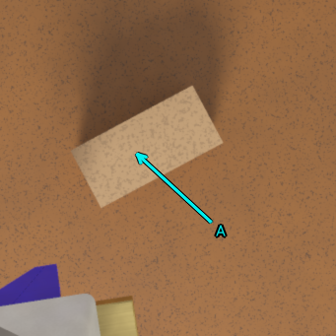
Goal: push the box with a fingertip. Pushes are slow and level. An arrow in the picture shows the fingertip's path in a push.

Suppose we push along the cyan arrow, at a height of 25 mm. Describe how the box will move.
It slides, and turns clockwise by about 20° (seen from above).
